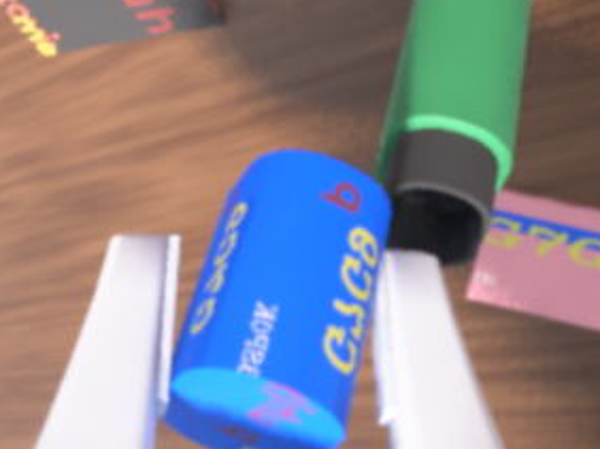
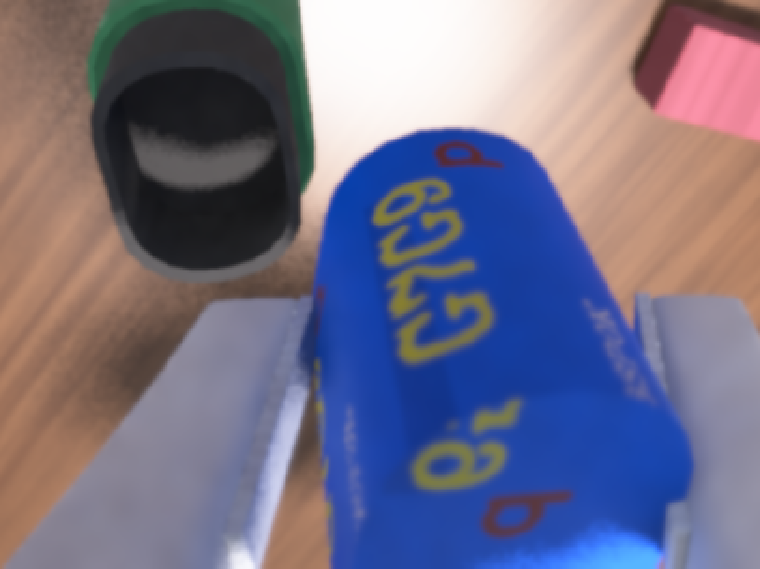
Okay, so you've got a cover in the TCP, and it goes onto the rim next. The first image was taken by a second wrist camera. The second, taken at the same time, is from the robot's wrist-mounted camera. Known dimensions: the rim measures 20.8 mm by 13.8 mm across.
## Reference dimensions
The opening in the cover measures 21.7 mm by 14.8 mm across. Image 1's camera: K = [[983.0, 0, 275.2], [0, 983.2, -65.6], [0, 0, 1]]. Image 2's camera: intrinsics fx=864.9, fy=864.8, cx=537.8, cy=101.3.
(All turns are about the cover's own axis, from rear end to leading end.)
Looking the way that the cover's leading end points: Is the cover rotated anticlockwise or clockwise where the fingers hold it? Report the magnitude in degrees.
14 deg clockwise
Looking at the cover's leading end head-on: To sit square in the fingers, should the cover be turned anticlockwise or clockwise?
Clockwise
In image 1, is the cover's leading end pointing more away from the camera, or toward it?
Away
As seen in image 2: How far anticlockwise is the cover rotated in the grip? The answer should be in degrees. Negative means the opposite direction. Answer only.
-14
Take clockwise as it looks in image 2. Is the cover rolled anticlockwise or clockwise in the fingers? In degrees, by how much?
14 deg clockwise
